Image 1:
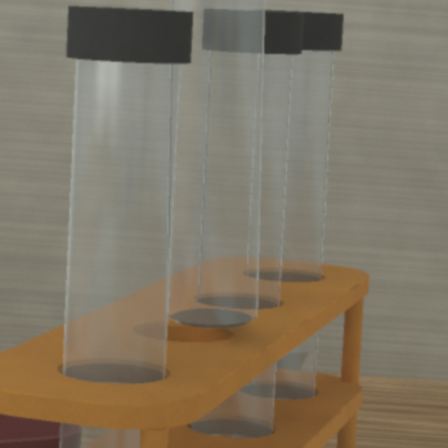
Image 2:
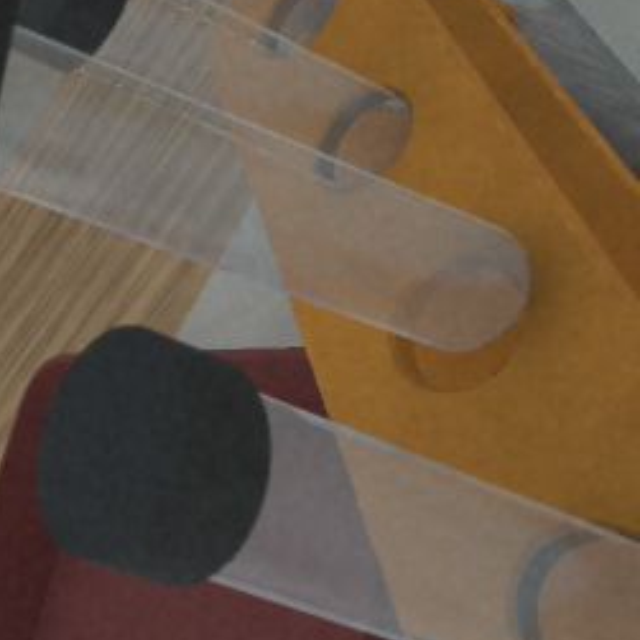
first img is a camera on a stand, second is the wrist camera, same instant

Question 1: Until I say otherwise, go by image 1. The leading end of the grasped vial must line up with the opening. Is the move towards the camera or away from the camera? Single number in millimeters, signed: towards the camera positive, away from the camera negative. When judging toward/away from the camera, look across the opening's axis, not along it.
-1

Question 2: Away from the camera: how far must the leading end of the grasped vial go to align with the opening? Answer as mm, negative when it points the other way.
1

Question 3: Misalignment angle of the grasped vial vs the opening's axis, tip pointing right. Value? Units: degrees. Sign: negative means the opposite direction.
2

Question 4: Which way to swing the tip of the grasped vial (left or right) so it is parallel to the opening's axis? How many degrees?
2 degrees left

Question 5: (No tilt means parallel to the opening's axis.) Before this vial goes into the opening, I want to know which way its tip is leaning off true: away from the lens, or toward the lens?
Away from the lens

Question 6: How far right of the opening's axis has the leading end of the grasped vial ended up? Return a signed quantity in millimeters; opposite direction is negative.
6

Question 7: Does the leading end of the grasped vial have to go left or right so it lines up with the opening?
left
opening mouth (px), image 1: [183, 331]
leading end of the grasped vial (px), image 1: [211, 318]
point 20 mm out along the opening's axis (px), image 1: [187, 240]
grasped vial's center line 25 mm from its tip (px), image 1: [214, 204]
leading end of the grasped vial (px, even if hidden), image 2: [466, 287]
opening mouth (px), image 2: [451, 323]
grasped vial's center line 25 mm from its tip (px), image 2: [336, 237]
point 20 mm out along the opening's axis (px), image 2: [350, 278]
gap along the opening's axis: 3 mm
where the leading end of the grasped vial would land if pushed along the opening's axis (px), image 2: [483, 295]
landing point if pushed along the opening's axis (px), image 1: [210, 333]

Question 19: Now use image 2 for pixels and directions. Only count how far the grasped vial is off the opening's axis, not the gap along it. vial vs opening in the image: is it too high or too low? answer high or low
high

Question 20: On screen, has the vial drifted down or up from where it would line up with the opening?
Up

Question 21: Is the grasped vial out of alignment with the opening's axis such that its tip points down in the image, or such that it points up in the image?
up

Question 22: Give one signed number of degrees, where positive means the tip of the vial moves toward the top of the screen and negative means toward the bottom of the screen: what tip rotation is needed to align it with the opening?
-3
